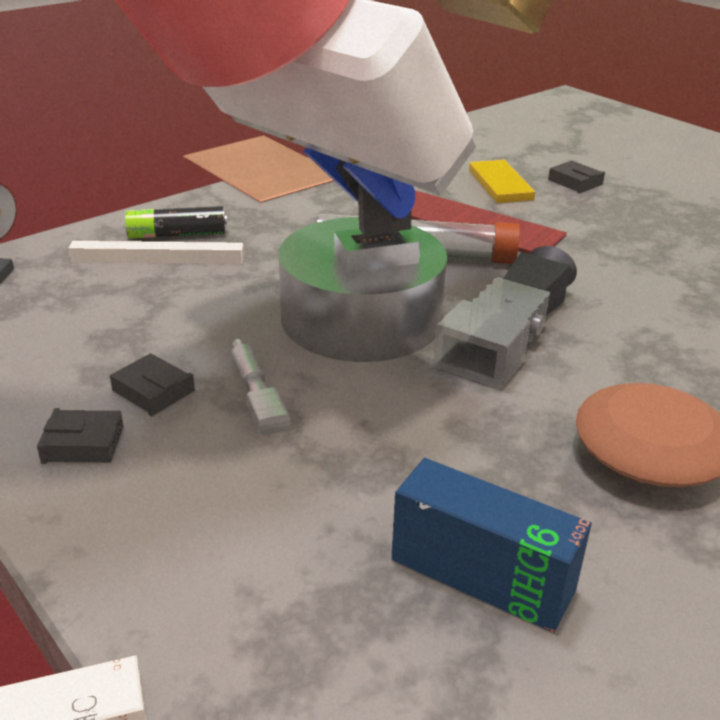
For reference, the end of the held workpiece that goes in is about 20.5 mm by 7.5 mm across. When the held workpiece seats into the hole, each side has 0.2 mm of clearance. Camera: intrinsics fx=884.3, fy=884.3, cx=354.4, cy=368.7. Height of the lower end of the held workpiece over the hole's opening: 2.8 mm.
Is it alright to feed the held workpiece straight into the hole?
Not yet. Tilt the held workpiece's tail end 3 degrees right, pivoting on its leading end. Move the held workpiece 0.32 cm left and 0.13 cm towards the camera. Then push it straight in.
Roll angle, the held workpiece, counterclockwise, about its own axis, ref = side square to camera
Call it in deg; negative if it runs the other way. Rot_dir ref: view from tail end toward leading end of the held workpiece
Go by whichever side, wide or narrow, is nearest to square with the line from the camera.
17
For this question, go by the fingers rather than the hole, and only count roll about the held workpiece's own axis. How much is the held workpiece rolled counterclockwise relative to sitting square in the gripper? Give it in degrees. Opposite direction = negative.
-29
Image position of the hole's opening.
(377, 236)
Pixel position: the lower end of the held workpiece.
(385, 229)
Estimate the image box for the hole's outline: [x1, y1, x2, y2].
[350, 229, 403, 243]
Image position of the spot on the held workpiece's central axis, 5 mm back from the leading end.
(384, 218)
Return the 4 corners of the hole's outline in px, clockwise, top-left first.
(350, 235), (397, 229), (403, 237), (356, 243)
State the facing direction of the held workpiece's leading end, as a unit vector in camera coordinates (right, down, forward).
[0.03, 0.81, 0.58]
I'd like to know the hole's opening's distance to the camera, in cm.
37.4 cm
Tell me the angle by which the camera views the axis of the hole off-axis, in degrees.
64 degrees
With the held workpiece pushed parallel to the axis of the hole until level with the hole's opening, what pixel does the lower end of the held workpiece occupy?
(384, 235)
